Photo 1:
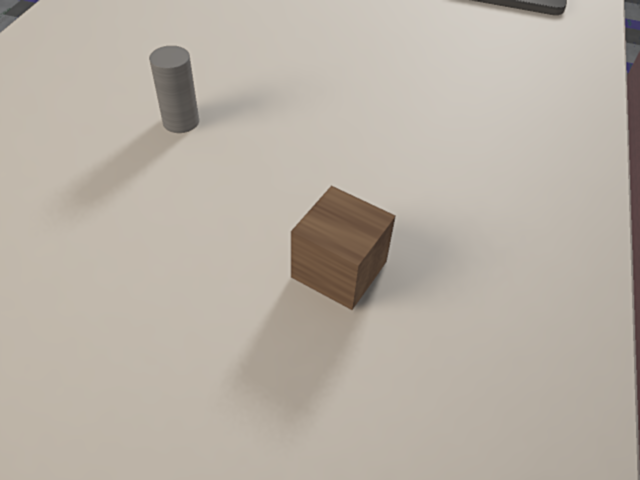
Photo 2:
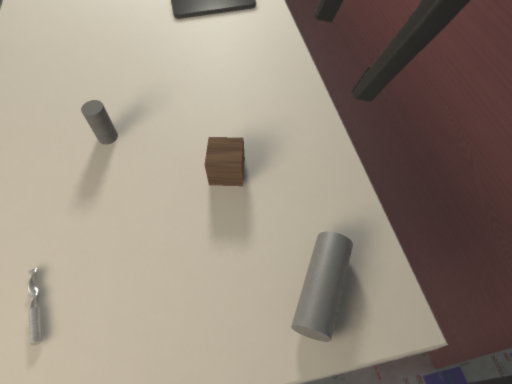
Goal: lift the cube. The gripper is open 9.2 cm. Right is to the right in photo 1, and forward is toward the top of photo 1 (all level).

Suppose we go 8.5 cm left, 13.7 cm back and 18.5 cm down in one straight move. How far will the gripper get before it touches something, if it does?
About 21.0 cm
